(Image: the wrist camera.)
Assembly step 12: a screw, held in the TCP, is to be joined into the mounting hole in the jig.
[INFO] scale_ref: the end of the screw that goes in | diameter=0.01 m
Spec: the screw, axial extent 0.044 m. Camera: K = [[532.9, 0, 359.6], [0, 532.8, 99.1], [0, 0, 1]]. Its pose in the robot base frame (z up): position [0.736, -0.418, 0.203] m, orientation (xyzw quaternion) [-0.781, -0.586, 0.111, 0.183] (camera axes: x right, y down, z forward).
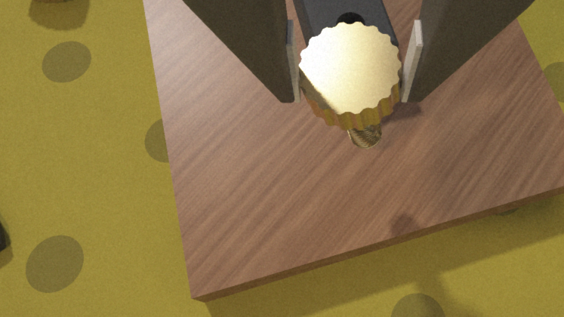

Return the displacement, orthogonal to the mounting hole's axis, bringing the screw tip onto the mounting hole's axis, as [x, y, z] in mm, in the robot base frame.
[-42.8, 8.0, 0.0]
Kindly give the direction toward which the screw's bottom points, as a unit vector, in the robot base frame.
[0.04, 0.13, -0.99]
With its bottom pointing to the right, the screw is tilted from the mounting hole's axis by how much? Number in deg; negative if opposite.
+8
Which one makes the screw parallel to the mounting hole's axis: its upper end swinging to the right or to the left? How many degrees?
8° right
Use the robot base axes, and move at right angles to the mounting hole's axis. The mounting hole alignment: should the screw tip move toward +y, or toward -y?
+y
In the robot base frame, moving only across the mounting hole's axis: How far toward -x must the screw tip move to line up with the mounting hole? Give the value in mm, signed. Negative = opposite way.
+42.8
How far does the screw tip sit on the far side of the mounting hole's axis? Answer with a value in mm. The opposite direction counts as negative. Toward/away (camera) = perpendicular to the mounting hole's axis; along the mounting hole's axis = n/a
-42.8
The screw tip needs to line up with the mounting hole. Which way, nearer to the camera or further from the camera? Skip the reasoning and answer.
further
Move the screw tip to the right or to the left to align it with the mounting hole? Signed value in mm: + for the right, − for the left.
-7.8
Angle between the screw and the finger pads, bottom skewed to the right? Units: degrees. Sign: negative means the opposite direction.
+8
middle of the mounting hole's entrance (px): (350, 24)
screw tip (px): (365, 134)
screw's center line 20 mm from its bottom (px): (359, 107)
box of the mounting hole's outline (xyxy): [336, 12, 365, 37]
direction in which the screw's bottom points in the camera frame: [0.10, 0.42, 0.90]
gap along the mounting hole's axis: 6.7 mm
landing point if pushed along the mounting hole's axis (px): (364, 142)
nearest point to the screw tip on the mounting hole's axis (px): (351, 13)
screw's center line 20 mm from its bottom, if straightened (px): (369, 107)
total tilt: 8°
